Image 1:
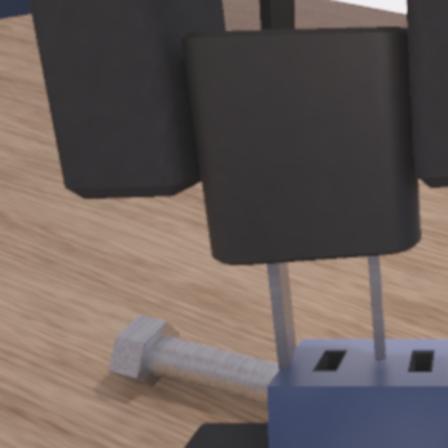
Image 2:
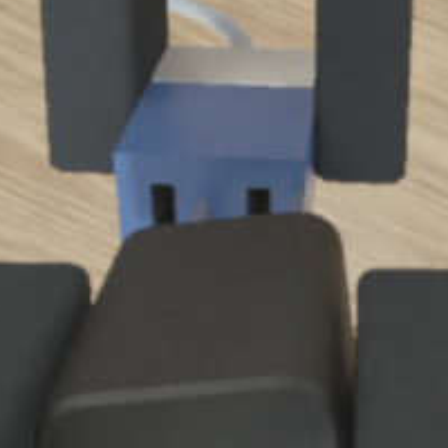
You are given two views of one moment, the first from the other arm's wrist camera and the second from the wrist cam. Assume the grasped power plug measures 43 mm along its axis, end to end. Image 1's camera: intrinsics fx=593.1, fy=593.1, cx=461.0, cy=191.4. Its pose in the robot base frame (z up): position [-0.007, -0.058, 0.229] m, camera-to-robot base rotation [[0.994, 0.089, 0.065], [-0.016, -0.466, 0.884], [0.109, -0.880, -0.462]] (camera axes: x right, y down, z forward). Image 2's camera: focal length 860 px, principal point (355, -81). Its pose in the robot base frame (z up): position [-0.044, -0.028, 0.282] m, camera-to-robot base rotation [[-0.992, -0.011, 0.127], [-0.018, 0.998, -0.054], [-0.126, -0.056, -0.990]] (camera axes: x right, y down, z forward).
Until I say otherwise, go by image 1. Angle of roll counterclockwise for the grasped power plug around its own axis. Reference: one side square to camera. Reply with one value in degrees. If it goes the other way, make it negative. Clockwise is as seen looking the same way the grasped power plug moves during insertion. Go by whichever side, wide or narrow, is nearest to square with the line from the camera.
-6
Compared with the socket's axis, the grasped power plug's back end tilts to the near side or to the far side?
Near side
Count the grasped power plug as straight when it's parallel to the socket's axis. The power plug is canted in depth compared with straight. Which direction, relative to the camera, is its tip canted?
Away from the camera
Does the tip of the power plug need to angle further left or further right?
Further left
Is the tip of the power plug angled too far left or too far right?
Too far right
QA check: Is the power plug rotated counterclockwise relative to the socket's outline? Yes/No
Yes
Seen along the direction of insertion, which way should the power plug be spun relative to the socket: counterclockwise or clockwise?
It should be spun clockwise.
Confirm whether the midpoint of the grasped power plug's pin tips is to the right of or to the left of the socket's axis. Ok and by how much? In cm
0.6 cm left
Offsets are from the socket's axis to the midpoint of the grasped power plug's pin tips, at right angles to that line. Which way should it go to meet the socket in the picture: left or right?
Right
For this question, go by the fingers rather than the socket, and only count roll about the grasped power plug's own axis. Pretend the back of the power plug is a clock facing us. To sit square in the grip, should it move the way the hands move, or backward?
It should move the way the hands move, 7°.
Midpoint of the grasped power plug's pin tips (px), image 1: (334, 354)
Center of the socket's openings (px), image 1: (376, 360)
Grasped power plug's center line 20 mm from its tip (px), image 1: (322, 216)
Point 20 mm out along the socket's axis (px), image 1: (375, 218)
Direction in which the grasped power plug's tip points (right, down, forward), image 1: [0.03, 0.97, 0.23]
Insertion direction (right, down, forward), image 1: [-0.01, 1.00, 0.10]
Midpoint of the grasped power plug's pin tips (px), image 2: (254, 216)
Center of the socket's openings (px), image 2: (211, 211)
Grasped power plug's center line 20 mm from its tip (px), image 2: (234, 315)
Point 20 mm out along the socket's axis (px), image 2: (176, 328)
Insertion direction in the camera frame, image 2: [0.03, -0.33, 0.94]
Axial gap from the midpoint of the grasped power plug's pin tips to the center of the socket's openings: 0.1 cm
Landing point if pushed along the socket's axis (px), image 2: (254, 212)
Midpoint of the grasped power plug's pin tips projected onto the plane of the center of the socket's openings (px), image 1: (334, 360)
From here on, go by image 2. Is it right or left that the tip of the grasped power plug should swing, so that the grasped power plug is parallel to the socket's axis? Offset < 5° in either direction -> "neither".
neither
